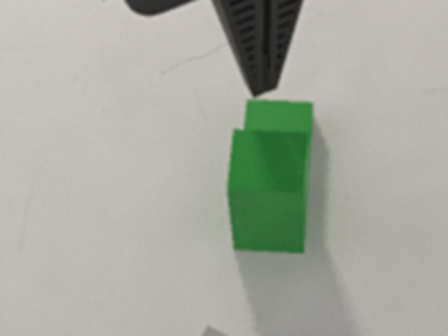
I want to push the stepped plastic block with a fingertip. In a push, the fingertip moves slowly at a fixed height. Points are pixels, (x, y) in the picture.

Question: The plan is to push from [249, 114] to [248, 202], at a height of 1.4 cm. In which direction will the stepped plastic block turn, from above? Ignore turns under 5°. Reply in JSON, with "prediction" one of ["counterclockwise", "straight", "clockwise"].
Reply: {"prediction": "counterclockwise"}
